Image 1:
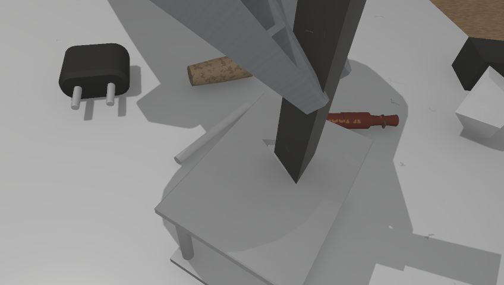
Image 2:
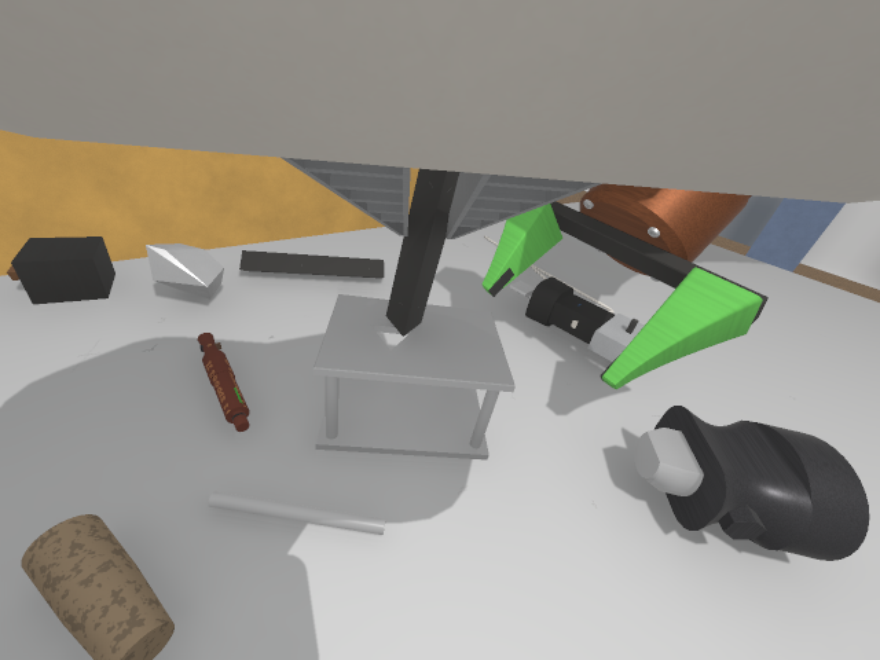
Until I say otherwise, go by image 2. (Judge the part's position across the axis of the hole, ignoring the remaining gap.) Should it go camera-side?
Yes.

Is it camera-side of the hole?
No.

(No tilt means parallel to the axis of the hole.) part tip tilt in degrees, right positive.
-6

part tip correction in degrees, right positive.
6

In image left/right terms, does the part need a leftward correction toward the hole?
Yes

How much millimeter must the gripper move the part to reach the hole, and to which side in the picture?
4.2 mm to the left

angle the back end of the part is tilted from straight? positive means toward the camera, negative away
-2°
